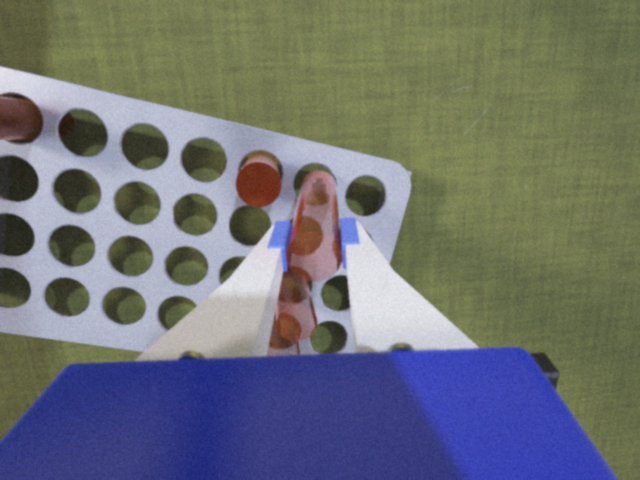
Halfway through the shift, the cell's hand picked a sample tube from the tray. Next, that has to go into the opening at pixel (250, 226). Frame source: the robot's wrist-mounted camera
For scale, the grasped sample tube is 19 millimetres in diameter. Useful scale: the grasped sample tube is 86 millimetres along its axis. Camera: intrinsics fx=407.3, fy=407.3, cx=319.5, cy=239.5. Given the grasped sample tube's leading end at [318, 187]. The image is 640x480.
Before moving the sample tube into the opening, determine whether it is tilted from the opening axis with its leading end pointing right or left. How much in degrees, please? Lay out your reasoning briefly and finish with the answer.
Leading end at [318, 187]
50 mm back along its center line: [316, 220]
If it were straight, that would be at [333, 204]
The difference has a component of 16.0 px left
At about 2.36 px/mm, that's 16.0 / 2.36 = 6.8 mm
Its back end leans asin(6.8 / 50) = 8° that way, so its leading end points right
Answer: right, 8°
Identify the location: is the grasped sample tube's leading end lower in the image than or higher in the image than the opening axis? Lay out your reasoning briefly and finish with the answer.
Leading end at [318, 187], opening at [250, 226]
Gap along the axis ≈ 3.6 mm
Pushed straight in, it lands at [318, 186]
Its miss has a component of 38.1 px up in the image
Scale that way ≈ 1.81 px/mm
Offset = 38.1 / 1.81 = 21.0 mm
Answer: higher
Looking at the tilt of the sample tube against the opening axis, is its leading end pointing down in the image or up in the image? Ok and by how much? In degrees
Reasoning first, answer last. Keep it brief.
Leading end at [318, 187]
50 mm back along its center line: [316, 220]
If it were straight, that would be at [333, 204]
The difference has a component of 16.1 px down in the image
At about 2.34 px/mm, that's 16.1 / 2.34 = 6.9 mm
Its back end leans asin(6.9 / 50) = 8° that way, so its leading end points up in the image
Answer: up, 8°
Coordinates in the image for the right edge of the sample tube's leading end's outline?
[334, 187]
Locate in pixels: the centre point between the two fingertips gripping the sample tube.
[315, 230]
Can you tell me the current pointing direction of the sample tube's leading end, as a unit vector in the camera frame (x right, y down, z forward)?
[0.02, -0.39, 0.92]
